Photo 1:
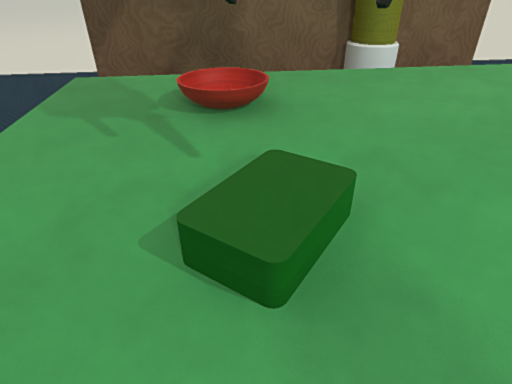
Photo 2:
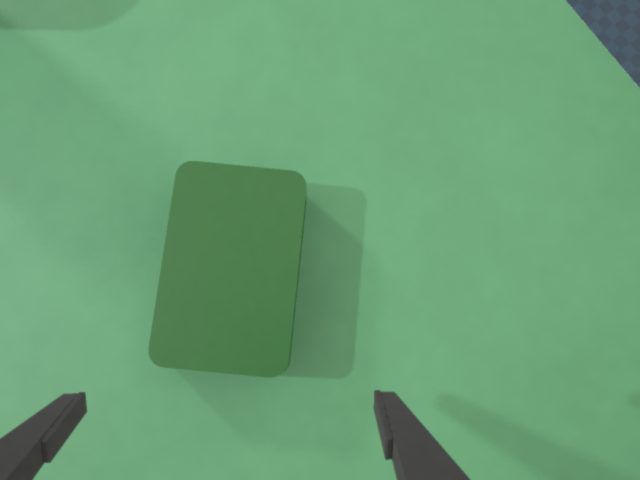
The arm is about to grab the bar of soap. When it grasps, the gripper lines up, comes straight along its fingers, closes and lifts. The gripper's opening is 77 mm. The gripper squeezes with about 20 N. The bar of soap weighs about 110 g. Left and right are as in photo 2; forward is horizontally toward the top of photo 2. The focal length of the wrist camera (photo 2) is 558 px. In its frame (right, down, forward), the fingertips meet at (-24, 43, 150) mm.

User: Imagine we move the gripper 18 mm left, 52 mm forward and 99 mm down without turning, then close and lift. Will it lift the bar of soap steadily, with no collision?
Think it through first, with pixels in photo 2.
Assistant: Open fingertips: (138, 268) and (306, 268)
Their height above the table: 9 mm
Way in: clear.
The fingers overlap it by 21 mm from their tips.
Width at the pads: 59 mm
Once gripped, the pads press on it about 5° from head-on.
Weight: about 110 g
Center of mass: (233, 269)
The pads can hold that.
Answer: Yes.
